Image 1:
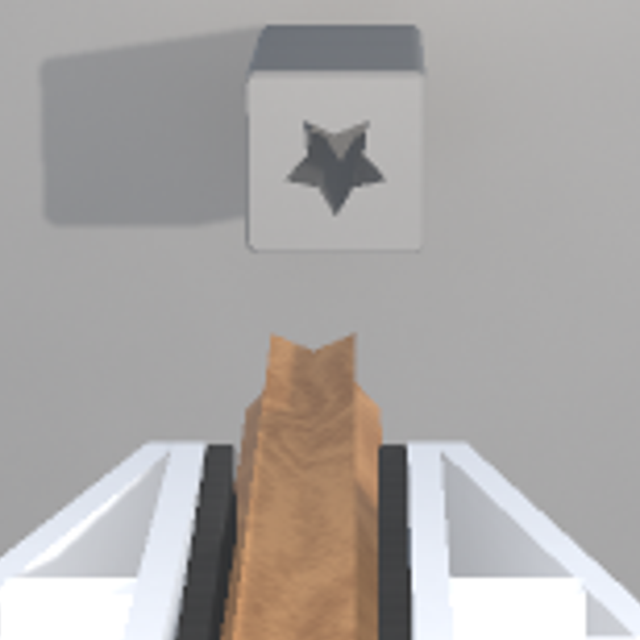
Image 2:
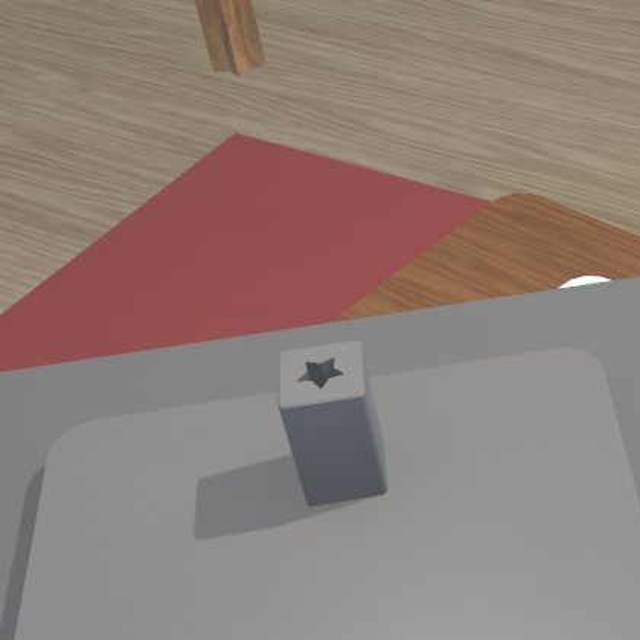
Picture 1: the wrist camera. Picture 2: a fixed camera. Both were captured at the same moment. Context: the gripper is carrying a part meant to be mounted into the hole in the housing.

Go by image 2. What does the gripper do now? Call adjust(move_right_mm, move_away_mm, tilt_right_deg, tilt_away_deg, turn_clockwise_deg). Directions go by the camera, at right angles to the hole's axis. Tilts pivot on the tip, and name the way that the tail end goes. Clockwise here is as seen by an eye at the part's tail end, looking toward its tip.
adjust(0.1, -0.1, -1, 0, 0)
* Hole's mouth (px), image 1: [335, 164]
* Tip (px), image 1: [313, 388]
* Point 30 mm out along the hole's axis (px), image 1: [328, 239]
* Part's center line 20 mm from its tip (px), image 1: [307, 492]
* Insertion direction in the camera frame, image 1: [0.00, -0.18, 0.98]
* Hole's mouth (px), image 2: [320, 372]
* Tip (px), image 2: [239, 64]
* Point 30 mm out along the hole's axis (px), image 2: [290, 256]
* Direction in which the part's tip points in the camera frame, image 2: [0.02, 0.75, 0.67]
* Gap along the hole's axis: 71 mm
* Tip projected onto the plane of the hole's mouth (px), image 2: [319, 372]
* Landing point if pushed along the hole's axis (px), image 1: [334, 162]
